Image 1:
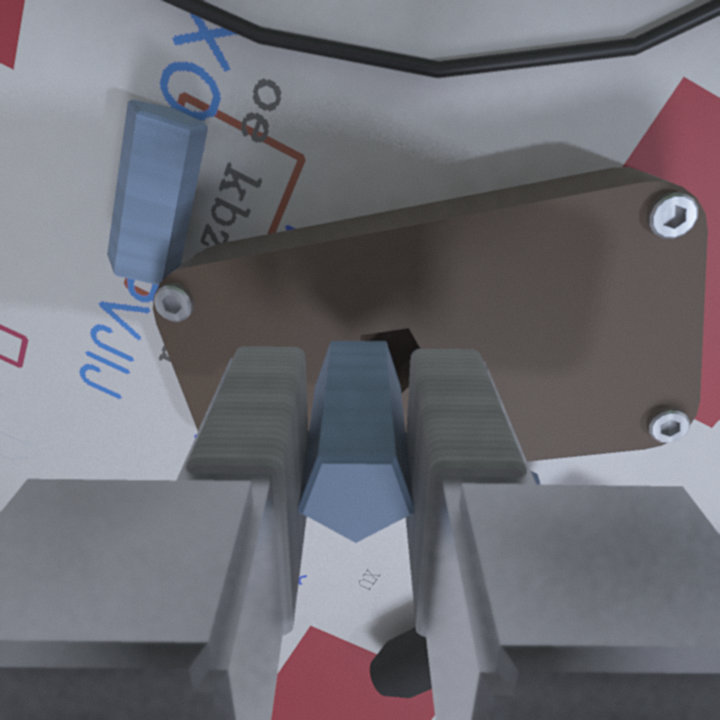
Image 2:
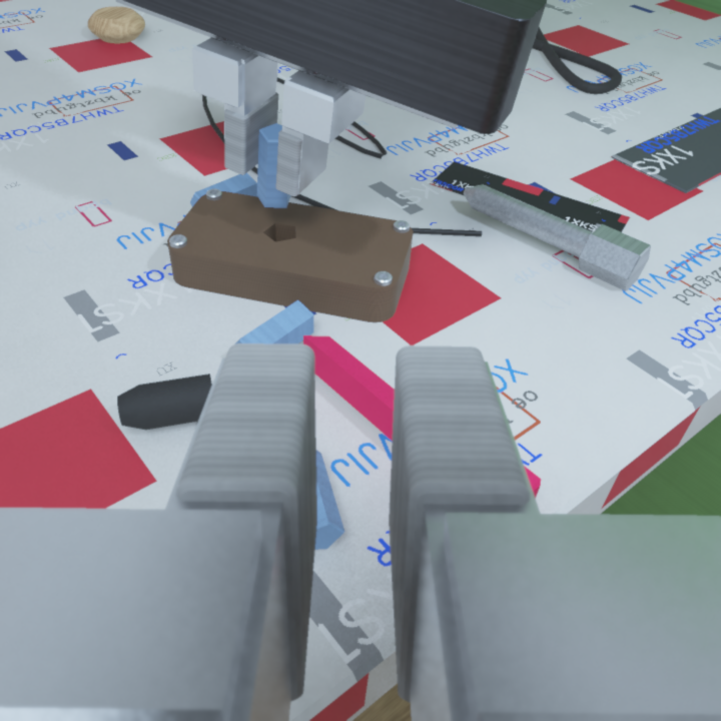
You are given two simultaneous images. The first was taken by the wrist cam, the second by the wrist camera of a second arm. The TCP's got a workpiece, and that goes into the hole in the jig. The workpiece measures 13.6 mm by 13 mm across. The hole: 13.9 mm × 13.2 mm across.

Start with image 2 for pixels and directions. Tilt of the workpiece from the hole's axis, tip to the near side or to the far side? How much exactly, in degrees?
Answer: 5° to the far side
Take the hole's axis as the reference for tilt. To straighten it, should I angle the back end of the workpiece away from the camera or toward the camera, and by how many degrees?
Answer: Away from the camera, 5 degrees
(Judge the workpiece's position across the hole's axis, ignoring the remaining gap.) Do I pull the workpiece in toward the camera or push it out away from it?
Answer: Pull it in toward the camera, 5.4 mm.
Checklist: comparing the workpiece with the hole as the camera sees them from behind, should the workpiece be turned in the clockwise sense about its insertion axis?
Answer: No
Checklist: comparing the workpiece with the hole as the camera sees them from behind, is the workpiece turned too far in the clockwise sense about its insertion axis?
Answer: Yes
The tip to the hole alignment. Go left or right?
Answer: Right
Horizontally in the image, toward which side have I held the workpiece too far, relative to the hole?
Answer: The left.
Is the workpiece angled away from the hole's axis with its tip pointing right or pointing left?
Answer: Left
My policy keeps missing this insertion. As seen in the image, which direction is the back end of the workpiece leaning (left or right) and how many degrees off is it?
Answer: Right, 4 degrees
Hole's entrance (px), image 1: (390, 361)
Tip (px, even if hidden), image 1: (358, 372)
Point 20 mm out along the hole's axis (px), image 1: (382, 420)
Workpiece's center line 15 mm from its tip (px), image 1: (357, 425)
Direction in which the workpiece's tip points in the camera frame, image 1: [0.00, -0.47, 0.89]
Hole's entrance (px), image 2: (281, 232)
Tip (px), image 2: (274, 200)
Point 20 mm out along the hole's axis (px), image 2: (279, 188)
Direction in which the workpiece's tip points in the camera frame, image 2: [-0.14, 0.66, 0.74]
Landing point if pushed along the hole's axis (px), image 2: (275, 225)
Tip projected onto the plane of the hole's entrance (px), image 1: (365, 342)
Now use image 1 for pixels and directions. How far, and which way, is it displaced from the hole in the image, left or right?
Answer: 5.1 mm left
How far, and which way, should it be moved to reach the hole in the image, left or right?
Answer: 5.1 mm right
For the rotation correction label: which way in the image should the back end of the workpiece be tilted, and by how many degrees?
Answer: Left, 6°
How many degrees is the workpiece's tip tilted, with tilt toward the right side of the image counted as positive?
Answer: -6°
